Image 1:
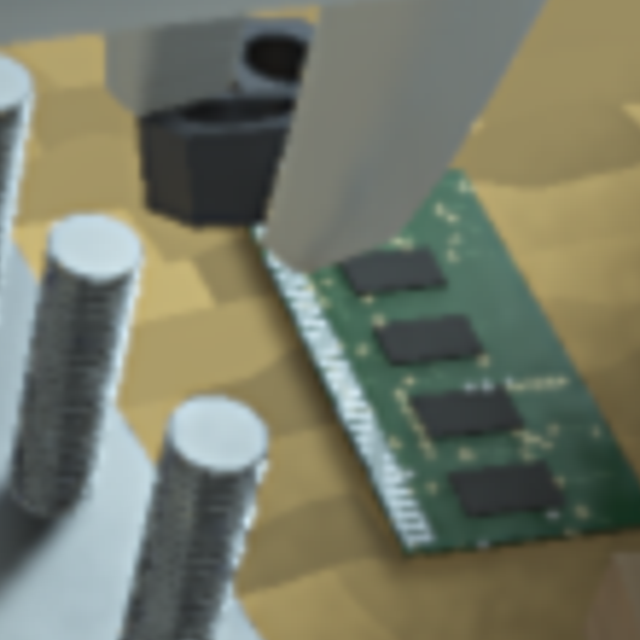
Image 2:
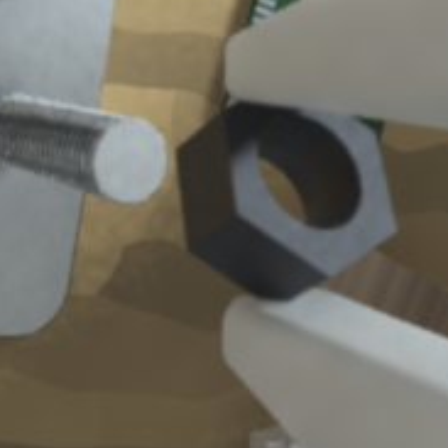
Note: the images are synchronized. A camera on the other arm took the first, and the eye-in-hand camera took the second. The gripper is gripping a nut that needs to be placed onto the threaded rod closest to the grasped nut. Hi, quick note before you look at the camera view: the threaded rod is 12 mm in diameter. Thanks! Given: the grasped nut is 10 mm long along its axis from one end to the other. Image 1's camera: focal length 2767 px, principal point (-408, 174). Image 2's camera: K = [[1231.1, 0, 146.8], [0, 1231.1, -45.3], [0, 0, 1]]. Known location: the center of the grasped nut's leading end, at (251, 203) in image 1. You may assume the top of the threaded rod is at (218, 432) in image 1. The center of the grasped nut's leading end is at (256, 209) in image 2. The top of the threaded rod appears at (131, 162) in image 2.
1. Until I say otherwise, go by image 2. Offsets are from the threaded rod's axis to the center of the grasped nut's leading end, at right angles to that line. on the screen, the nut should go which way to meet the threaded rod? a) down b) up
b
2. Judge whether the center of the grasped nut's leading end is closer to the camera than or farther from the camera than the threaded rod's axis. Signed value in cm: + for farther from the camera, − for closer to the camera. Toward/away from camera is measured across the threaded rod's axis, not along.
-0.3
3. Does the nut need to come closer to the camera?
No.
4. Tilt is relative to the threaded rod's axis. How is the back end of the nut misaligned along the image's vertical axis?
Tilted up
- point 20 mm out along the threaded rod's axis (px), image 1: (247, 310)
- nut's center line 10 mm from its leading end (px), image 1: (242, 111)
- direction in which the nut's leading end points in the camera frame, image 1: [0.14, 0.97, 0.22]
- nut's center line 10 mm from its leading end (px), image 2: (309, 171)
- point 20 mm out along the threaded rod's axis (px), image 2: (203, 182)
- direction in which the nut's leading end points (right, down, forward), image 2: [-0.47, 0.53, 0.71]
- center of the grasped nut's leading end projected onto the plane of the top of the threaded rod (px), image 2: (108, 164)
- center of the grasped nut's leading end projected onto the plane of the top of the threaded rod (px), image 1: (194, 444)
